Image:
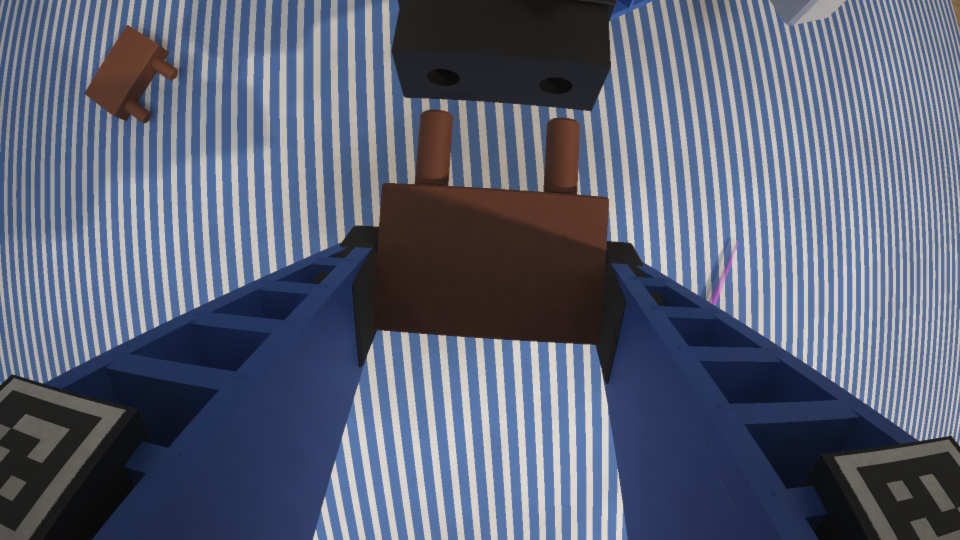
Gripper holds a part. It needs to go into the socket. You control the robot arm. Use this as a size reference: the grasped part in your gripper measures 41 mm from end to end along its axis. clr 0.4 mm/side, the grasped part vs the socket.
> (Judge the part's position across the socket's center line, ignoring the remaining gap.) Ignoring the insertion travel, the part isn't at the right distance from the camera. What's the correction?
Move it farther from the camera.

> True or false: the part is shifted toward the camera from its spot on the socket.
True

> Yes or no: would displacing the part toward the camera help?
No

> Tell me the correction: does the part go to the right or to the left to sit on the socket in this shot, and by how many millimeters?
To the left, 0.6 millimeters

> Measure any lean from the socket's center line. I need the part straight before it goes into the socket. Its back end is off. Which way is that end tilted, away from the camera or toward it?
Away from the camera.

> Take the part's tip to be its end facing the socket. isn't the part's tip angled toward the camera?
yes
